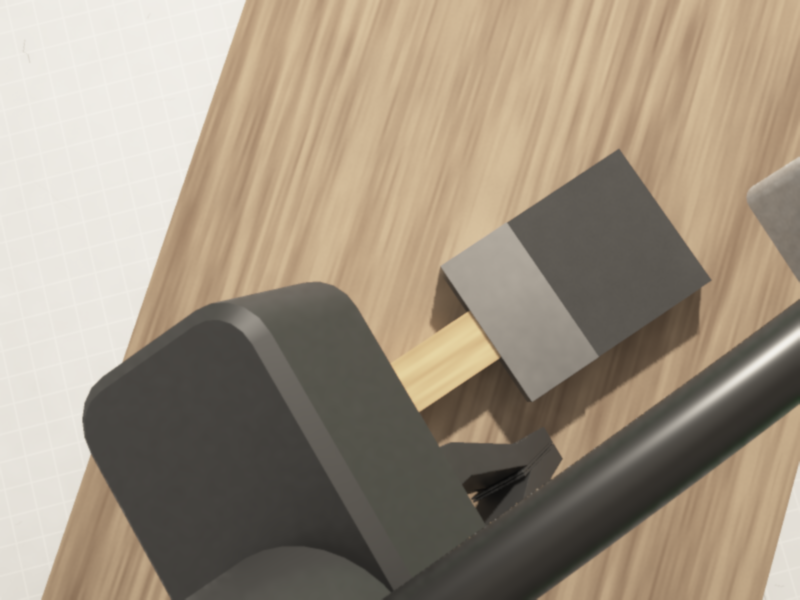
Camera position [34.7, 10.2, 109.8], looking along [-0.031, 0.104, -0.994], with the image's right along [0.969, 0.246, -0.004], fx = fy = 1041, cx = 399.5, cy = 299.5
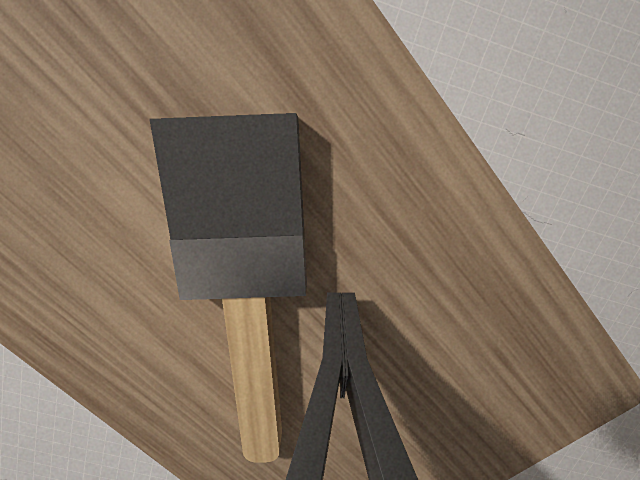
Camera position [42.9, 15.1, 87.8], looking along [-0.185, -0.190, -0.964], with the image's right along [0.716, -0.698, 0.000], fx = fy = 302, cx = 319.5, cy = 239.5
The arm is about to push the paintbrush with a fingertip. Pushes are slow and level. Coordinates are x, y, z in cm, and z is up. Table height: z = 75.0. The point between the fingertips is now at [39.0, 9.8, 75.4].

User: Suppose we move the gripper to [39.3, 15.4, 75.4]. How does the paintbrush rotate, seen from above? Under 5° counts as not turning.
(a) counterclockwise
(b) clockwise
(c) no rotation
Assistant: a

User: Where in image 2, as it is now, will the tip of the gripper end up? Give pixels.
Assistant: [252, 214]
